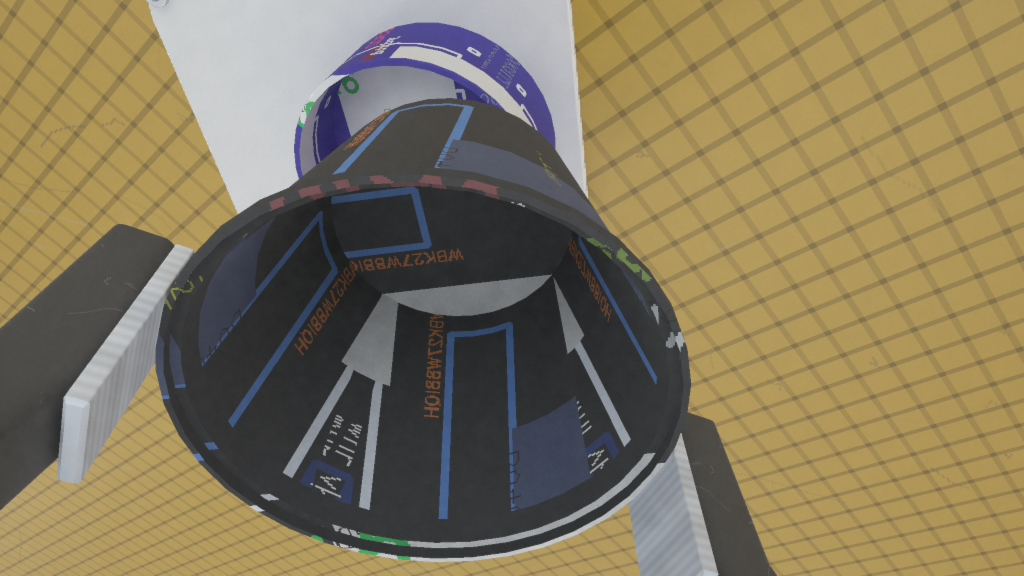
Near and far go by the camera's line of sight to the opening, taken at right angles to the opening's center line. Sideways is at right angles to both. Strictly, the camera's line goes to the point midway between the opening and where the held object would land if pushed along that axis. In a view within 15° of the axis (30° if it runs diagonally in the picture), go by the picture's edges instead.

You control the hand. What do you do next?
Swing the held cup's rear end 9° left and 8° away from the camera, pivoting on its leading end. Move the held cup 11.1 mm left and 17.0 mm away from the camera. Then guide it straight in.
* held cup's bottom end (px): [453, 218]
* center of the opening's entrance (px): [414, 184]
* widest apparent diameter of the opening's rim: 247 px
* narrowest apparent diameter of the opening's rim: 198 px
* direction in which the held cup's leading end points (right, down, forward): [0.00, -0.58, 0.81]
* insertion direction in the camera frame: [0.20, -0.61, 0.77]
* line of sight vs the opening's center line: 36°
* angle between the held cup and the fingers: 0°
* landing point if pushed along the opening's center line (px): [484, 155]
